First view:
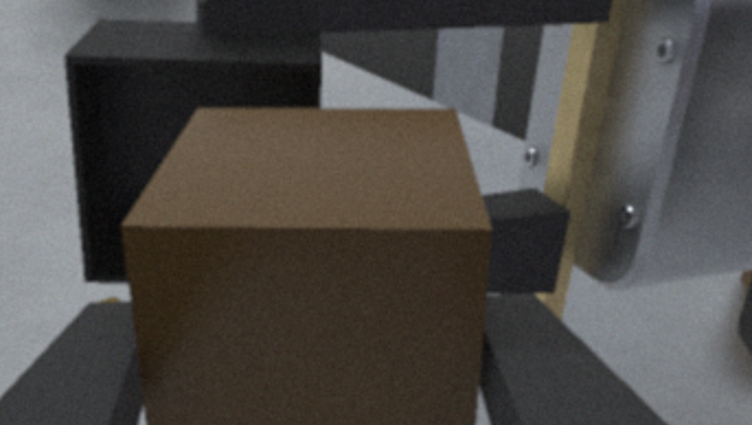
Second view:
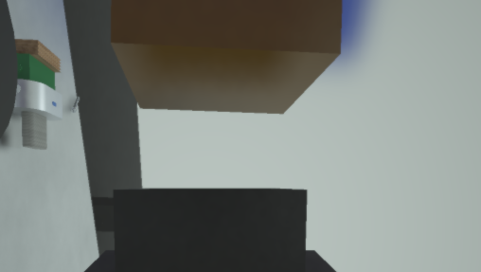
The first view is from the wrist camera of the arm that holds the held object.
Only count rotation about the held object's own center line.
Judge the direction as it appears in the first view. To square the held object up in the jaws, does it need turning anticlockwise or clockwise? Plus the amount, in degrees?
0 degrees

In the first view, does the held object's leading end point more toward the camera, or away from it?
away
